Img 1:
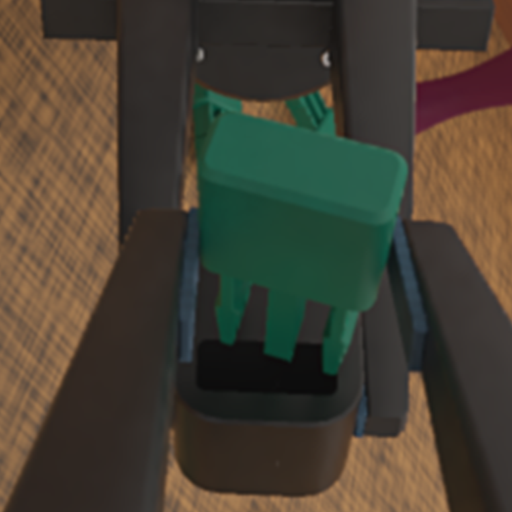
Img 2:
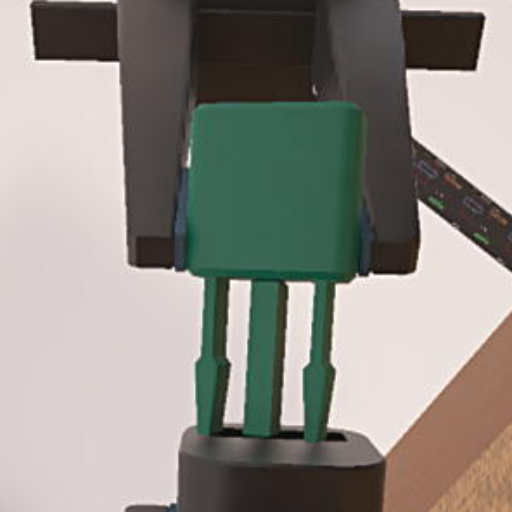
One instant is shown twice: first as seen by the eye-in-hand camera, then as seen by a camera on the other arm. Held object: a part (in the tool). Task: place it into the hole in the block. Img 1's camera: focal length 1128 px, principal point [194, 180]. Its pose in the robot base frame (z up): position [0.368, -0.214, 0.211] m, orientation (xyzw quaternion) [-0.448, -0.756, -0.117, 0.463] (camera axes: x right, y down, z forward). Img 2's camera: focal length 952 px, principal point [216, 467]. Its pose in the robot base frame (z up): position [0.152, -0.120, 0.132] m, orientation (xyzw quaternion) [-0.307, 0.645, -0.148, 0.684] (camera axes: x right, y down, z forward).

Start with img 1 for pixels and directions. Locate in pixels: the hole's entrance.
[266, 366]
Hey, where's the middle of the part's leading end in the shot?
[284, 336]
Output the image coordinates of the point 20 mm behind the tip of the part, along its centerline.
[291, 268]
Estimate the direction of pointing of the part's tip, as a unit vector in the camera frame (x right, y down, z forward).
[0.02, 0.55, 0.83]
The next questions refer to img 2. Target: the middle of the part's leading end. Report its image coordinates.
[261, 436]
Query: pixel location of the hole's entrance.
[276, 434]
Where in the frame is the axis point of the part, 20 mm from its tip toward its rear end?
[269, 294]
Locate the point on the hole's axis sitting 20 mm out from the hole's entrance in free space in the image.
[284, 297]
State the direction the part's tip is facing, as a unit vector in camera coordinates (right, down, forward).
[-0.05, 0.99, 0.14]
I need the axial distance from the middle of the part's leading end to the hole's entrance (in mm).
0.5
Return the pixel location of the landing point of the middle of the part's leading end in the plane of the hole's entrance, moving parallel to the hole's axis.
[261, 439]
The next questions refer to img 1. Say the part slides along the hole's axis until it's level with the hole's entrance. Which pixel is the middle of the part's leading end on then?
[284, 337]
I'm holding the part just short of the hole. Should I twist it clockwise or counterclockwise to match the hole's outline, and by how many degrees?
Counterclockwise, 16 degrees.
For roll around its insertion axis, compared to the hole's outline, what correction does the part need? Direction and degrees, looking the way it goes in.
Counterclockwise 16°
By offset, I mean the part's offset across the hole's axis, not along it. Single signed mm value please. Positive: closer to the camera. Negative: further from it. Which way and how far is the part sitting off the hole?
-5.1
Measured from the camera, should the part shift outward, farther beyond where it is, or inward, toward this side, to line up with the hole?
Inward
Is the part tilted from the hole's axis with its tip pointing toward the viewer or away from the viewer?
away
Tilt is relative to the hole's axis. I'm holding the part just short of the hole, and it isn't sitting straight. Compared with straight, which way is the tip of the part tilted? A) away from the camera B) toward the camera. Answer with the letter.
A
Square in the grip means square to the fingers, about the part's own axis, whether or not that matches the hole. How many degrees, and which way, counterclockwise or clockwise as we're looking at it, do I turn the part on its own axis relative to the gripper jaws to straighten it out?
16 degrees counterclockwise
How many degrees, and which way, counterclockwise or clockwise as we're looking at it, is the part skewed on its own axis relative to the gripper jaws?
16 degrees clockwise
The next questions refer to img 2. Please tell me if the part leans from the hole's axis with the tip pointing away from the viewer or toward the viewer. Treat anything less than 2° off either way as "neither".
toward
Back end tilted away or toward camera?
away
